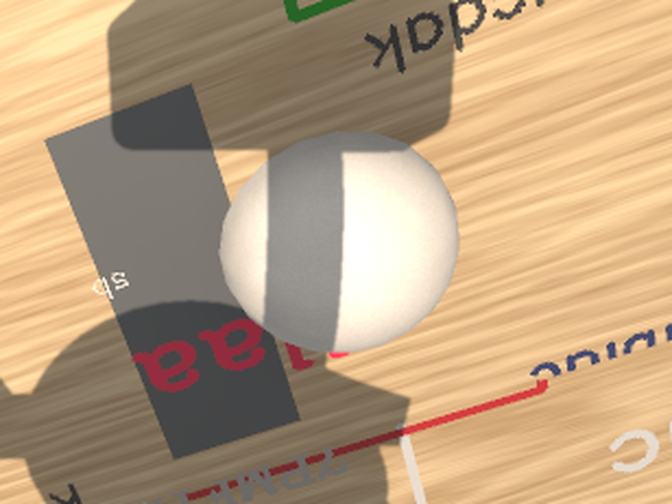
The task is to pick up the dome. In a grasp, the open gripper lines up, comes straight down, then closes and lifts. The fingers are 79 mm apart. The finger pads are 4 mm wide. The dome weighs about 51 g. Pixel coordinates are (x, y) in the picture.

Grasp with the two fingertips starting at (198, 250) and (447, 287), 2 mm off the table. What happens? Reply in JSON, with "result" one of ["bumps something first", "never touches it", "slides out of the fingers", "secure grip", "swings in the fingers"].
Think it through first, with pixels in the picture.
Way in: clear.
The fingers overlap it by 32 mm from their tips.
Width at the pads: 65 mm
Once gripped, the pads press on it about 10° from head-on.
Weight: about 51 g
Center of mass: (347, 258), 9 mm horizontally from the middle of where it's gripped
The pads can hold that.
Answer: {"result": "secure grip"}
